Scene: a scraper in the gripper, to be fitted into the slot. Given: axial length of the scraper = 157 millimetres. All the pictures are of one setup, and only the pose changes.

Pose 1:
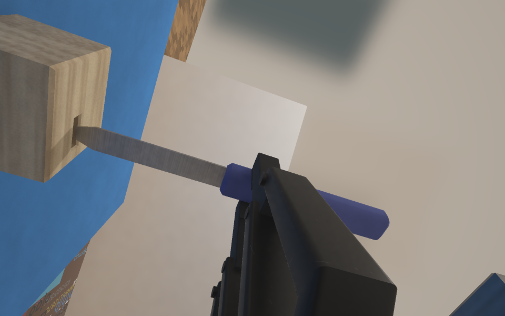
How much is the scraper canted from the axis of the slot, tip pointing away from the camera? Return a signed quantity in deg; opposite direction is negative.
0
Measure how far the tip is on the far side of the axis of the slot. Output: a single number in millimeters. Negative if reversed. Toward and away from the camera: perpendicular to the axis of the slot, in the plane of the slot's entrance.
0.0
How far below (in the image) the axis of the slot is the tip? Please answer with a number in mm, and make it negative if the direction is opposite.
0.0
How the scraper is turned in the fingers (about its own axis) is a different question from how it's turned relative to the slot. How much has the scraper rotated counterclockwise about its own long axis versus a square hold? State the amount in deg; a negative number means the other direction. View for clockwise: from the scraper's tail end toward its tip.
0
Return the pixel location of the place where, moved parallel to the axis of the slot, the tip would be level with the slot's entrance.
(76, 132)

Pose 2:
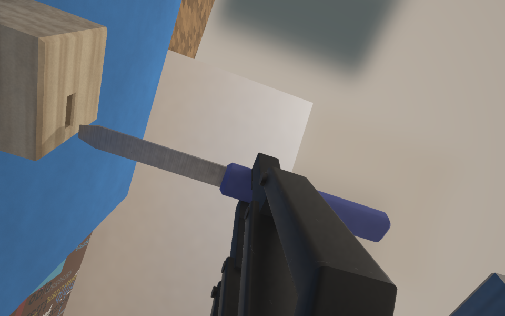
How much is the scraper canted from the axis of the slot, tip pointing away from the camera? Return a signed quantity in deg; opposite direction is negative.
0
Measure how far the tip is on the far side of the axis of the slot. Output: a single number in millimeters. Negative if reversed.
4.0
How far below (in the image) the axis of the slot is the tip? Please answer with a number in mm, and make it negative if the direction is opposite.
6.8
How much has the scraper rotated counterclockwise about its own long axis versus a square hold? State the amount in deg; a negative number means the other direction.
0
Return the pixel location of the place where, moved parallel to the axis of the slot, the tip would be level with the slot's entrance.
(68, 127)

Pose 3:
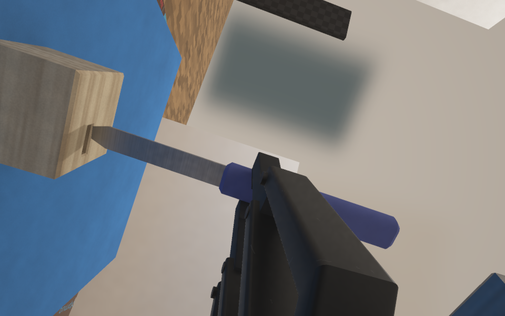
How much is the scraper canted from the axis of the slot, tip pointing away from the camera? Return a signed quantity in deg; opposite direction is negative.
7
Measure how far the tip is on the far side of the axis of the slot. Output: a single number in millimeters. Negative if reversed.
-1.0
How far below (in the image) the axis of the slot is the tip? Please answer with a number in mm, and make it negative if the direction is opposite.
-4.5
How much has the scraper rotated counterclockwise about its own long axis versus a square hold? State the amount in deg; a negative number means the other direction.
-7
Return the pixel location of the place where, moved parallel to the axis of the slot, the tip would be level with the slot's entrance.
(89, 131)
